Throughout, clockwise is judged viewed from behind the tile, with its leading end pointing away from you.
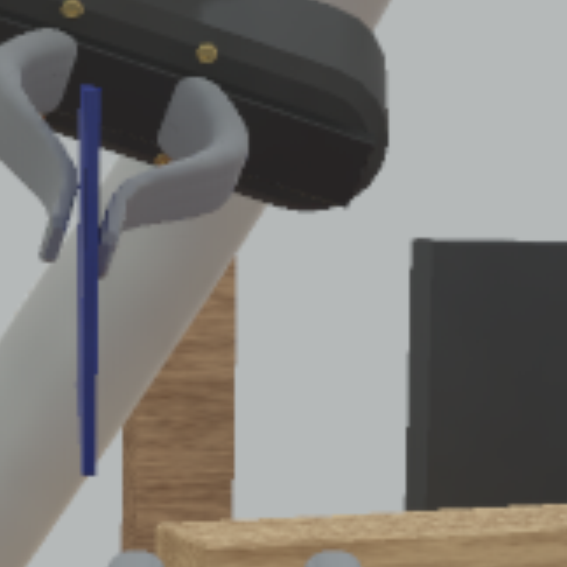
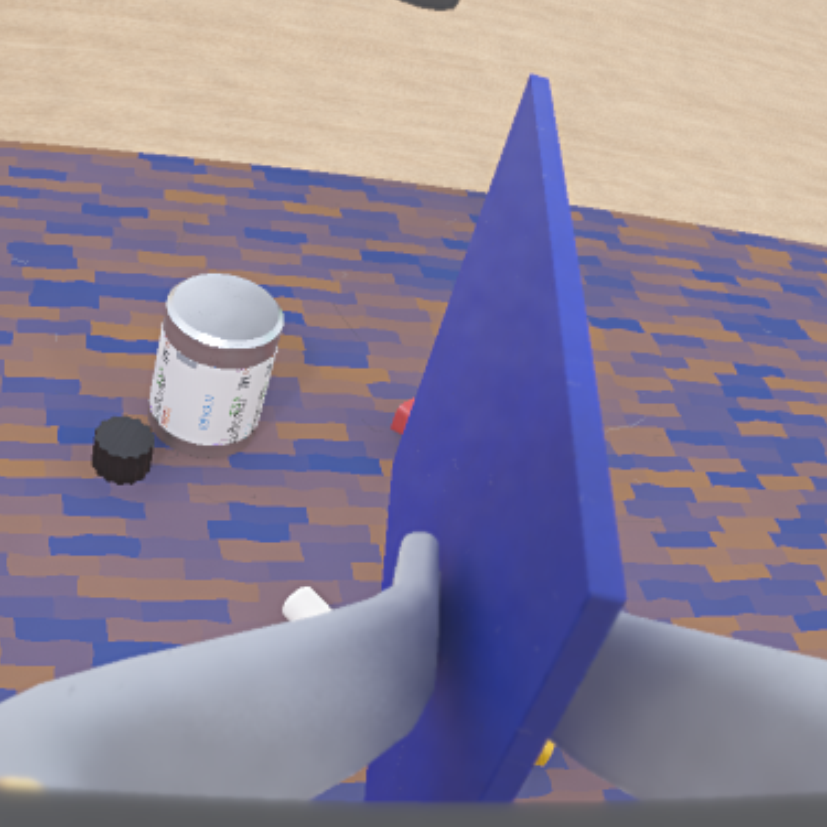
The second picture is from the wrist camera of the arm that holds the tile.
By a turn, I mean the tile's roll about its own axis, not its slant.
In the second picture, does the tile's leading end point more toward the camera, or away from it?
away
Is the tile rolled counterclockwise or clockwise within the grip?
clockwise
